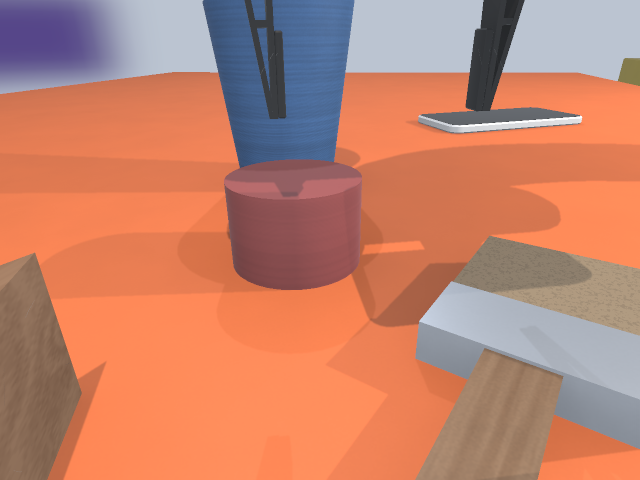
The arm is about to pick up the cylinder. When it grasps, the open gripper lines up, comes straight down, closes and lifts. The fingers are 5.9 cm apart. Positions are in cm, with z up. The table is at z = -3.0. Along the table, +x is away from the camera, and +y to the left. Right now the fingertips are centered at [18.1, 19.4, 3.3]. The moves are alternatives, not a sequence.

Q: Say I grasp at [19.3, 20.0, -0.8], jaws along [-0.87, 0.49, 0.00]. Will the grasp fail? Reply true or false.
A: true

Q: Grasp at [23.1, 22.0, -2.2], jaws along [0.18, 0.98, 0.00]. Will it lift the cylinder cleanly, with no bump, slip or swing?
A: No.

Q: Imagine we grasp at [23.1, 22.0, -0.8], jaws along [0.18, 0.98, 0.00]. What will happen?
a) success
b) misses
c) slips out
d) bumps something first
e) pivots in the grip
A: c

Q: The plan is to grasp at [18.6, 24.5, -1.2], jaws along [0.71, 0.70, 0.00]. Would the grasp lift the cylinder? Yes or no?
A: No

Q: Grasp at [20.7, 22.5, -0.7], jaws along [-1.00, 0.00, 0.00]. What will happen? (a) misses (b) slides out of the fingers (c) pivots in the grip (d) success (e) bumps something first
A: d
